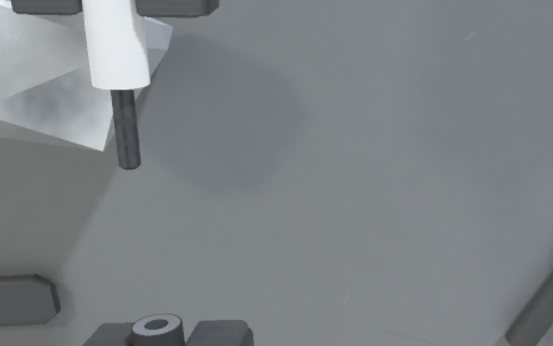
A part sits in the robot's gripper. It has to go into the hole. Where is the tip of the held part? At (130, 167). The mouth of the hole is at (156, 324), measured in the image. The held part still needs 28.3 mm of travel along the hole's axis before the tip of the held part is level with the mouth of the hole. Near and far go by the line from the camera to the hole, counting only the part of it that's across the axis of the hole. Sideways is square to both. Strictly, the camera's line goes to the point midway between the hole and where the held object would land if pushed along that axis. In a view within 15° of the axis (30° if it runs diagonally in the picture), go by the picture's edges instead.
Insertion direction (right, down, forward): [0.01, 0.94, 0.33]

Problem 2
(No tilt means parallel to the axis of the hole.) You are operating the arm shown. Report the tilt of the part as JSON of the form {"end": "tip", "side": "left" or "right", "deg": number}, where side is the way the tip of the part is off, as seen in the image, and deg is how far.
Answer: {"end": "tip", "side": "left", "deg": 2}

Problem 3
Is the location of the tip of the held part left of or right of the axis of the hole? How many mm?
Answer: Left, 0.6 mm
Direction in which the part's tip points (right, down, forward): [-0.04, 0.93, 0.38]
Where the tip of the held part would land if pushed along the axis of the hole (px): (152, 321)
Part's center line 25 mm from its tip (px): (113, 12)
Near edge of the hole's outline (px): (157, 329)

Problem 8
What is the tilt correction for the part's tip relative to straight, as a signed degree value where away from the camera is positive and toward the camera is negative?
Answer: -4°

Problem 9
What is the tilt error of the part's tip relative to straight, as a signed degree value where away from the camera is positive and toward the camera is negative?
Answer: +4°
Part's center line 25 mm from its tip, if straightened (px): (107, 11)
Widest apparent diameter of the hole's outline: 25 px
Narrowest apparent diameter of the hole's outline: 10 px
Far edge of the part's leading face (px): (130, 165)
